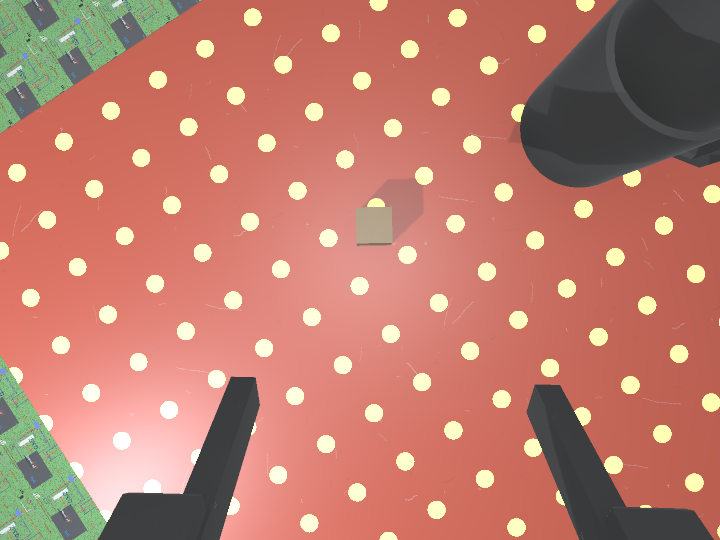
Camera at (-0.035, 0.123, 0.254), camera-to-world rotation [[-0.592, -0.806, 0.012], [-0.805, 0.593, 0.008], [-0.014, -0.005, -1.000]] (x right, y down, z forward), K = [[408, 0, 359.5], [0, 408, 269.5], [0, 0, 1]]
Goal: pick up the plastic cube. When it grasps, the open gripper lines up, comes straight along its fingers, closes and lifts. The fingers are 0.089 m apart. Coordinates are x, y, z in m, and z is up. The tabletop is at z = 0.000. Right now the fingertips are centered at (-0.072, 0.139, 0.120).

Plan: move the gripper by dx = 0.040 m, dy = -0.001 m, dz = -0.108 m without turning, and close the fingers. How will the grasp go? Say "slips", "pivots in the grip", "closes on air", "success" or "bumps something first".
closes on air
